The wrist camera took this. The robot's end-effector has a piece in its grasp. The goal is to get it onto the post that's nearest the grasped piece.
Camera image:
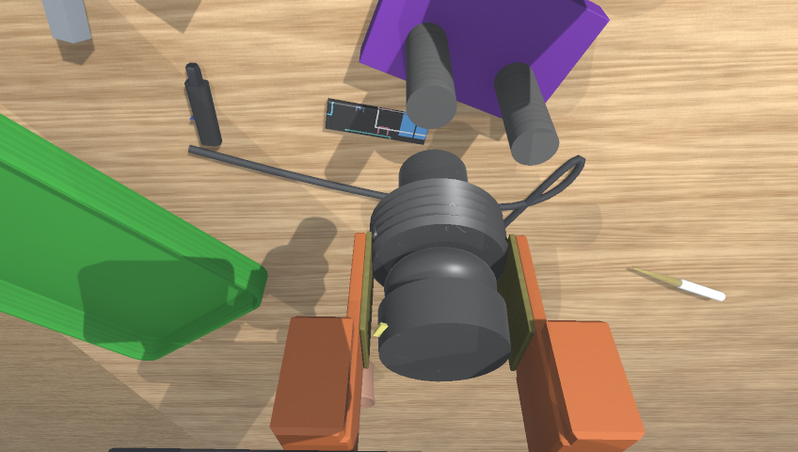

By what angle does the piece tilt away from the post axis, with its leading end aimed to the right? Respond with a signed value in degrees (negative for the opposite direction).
0
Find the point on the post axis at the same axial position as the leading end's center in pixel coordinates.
[434, 150]
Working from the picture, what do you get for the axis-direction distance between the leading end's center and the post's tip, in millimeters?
23
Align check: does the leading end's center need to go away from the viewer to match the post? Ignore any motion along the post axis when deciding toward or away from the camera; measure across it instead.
No
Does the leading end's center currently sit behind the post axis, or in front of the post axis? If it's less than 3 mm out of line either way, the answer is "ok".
Behind
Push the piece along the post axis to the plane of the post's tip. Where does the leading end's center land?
[429, 132]
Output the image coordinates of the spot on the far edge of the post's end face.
[432, 129]
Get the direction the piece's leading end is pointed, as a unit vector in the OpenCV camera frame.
[0.01, -0.75, 0.66]
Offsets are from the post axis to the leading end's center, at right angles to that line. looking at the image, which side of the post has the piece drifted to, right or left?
left
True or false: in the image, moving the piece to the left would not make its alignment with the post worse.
False
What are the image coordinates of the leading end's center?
[432, 175]
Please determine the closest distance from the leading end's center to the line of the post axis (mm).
10
